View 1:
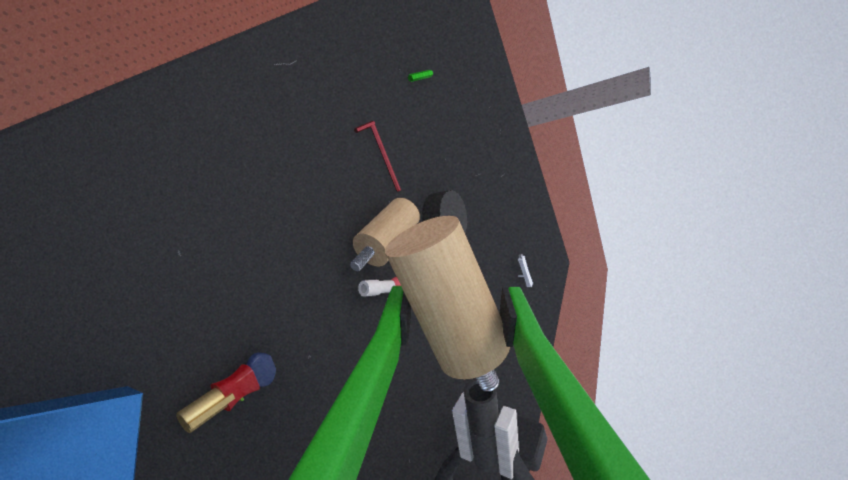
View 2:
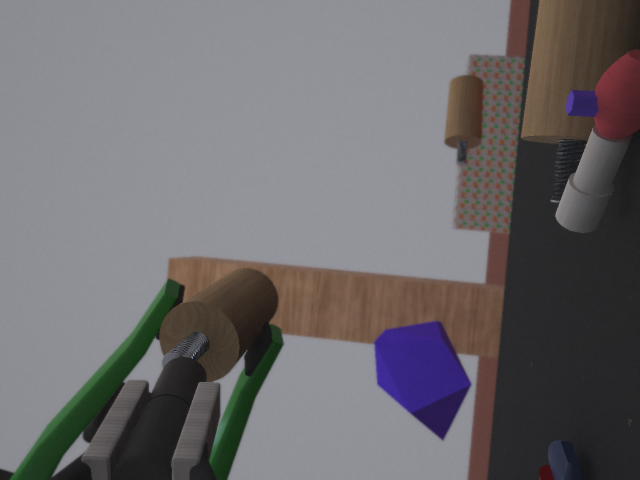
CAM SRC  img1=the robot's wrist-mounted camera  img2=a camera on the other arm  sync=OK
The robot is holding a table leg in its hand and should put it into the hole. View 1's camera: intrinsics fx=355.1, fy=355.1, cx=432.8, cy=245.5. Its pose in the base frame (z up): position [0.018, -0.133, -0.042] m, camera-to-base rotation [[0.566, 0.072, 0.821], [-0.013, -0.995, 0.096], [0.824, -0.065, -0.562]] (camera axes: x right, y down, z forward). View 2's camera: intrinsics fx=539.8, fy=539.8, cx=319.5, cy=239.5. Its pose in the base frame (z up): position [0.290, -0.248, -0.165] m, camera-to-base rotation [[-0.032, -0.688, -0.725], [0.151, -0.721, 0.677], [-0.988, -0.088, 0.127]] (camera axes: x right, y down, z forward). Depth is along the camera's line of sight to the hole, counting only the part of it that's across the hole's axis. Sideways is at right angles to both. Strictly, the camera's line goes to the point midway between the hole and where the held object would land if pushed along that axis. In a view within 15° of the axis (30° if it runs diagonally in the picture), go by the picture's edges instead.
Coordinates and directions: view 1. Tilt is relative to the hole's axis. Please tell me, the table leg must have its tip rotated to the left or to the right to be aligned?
To the left.
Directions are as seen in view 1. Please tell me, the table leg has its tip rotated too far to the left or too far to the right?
Too far to the right.
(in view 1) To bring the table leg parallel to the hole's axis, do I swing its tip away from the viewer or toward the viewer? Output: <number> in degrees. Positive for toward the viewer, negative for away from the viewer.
-1
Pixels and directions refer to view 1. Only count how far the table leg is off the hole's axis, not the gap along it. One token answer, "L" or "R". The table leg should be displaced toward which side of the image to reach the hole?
L
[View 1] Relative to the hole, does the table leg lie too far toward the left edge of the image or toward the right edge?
It lies too far toward the right edge.
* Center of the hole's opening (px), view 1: (479, 390)
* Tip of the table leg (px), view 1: (489, 383)
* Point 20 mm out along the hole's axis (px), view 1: (474, 352)
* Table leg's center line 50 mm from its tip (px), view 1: (442, 280)
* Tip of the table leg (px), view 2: (173, 365)
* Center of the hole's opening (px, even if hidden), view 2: (184, 377)
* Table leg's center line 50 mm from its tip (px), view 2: (233, 311)
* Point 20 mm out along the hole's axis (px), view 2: (197, 344)
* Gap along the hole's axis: 3.6 mm
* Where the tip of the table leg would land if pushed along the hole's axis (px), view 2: (170, 371)
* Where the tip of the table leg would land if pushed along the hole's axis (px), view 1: (490, 390)
